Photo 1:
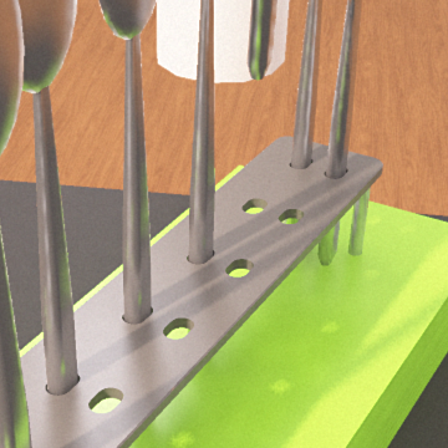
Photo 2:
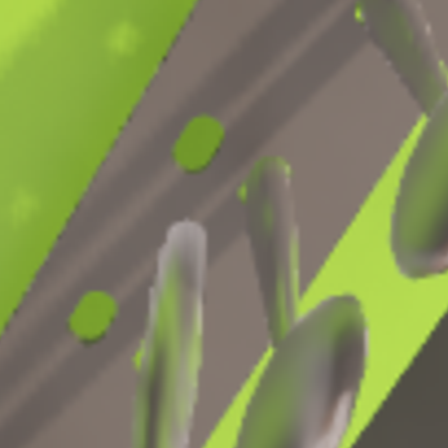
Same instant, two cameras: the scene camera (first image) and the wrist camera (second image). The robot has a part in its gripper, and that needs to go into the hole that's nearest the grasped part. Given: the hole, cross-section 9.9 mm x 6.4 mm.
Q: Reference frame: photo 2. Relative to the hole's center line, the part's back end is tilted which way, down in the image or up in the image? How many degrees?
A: 1 degree up

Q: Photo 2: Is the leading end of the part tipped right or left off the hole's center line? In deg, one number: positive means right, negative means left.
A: 1

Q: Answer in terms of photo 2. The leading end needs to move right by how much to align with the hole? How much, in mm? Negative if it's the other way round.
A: 2.1

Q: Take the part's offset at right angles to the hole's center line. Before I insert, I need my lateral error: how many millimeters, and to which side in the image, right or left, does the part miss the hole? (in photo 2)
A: 2.1 mm, left

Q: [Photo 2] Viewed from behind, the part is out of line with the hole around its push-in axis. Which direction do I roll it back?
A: Clockwise
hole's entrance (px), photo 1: (239, 267)
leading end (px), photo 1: (258, 75)
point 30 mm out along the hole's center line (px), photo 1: (244, 172)
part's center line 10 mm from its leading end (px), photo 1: (261, 37)
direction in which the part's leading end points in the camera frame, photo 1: [-0.04, 0.79, 0.61]
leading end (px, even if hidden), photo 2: (182, 244)
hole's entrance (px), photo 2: (198, 145)
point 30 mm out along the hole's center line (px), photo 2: (198, 196)
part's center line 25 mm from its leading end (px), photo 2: (176, 302)
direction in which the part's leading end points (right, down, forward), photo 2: [0.03, -0.41, 0.91]
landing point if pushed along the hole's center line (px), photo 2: (184, 137)
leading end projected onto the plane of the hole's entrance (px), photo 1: (247, 270)
